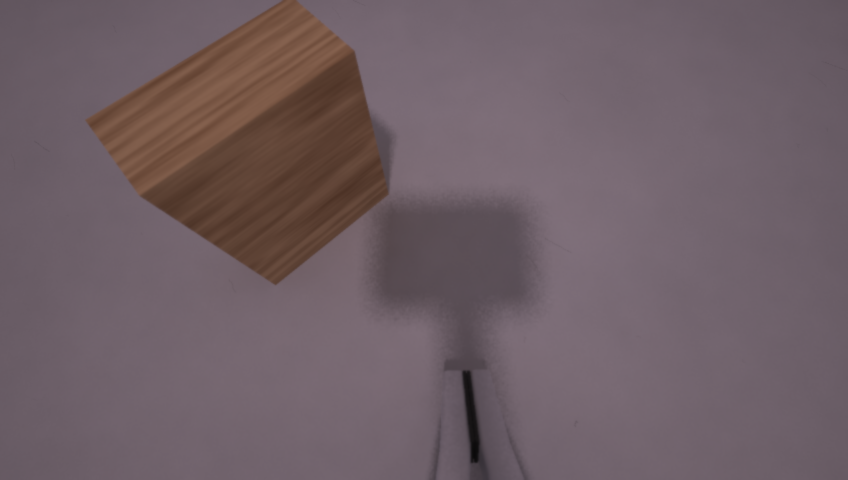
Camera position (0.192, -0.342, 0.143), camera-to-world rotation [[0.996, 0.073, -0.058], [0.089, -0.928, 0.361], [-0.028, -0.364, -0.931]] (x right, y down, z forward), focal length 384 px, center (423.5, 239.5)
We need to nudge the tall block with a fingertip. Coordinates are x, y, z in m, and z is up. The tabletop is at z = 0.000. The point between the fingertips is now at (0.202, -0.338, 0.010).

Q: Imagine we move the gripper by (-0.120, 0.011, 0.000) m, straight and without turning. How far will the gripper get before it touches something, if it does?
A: All the way

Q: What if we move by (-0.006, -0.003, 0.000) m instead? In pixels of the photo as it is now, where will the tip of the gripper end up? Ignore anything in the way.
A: (446, 388)
